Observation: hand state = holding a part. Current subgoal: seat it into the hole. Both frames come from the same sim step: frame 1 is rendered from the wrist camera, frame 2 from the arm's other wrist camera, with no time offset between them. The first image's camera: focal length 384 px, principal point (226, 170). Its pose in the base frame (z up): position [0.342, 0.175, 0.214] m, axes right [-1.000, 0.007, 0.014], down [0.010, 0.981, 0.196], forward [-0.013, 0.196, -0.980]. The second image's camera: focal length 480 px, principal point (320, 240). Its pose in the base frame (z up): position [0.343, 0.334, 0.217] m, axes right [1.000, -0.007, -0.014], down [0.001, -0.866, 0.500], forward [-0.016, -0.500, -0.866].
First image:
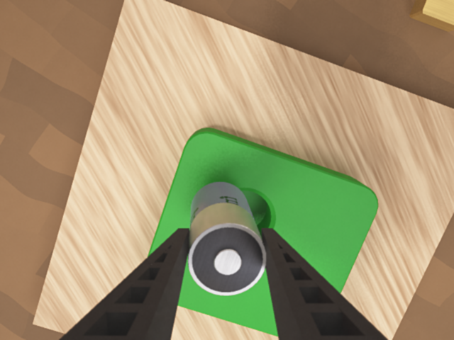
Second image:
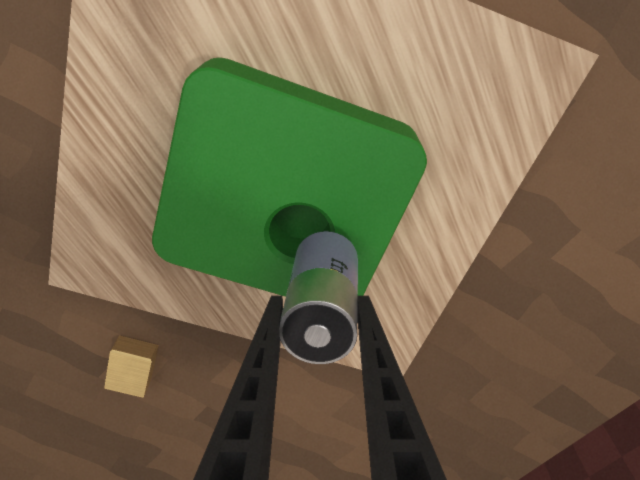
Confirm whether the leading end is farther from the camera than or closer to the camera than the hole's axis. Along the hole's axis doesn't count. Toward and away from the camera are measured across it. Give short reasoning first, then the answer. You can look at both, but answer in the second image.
The second image: leading end at (326, 258), hole at (299, 234)
The first image: leading end at (219, 209), hole at (244, 218)
Let g be the gap along the axis, d the offset away from the second image's camera, and s the offset to the right in the second image
s ≈ 12.0 mm
In the second image it looks 8.9 mm out along the axis: 0.49 g + 0.87 d - 0.05 s = 8.9
In the first image it looks -6.1 mm out along the axis: 0.32 g - 0.92 d - 0.22 s = -6.1
Solving: g = 7.9 mm, d = 6.5 mm
Answer: farther

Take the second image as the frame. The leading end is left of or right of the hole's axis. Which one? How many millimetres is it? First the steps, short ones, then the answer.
Leading end at (326, 258), hole at (299, 234)
Gap along the axis ≈ 7.8 mm
Pushed straight in, it lands at (326, 249)
Its miss has a component of 28.0 px right
Scale that way ≈ 2.33 px/mm
Offset = 28.0 / 2.33 = 12.0 mm
Answer: 12.0 mm right

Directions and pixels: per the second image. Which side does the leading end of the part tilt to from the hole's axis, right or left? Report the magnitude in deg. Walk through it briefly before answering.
Leading end at (326, 258)
50 mm back along its center line: (317, 334)
If it were straight, that would be at (326, 340)
The difference has a component of 9.1 px left
At about 3.05 px/mm, that's 9.1 / 3.05 = 3.0 mm
Its back end leans asin(3.0 / 50) = 3° that way, so its leading end points right
Answer: 3° right

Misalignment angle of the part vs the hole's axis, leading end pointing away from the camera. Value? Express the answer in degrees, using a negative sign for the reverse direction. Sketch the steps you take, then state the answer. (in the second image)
If it were straight, the part would be seen about 32° from end-on
It's seen about 30° from end-on
Its back end leans 32 - 30 = 2° closer to the camera, so its leading end points farther from the camera
Answer: 2
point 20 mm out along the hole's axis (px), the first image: (246, 233)
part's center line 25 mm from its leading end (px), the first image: (222, 230)
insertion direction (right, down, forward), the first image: [-0.01, -0.20, 0.98]
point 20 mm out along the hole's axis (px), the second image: (296, 259)
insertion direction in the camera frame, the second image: [0.01, -0.50, 0.87]
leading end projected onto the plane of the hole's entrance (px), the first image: (219, 204)
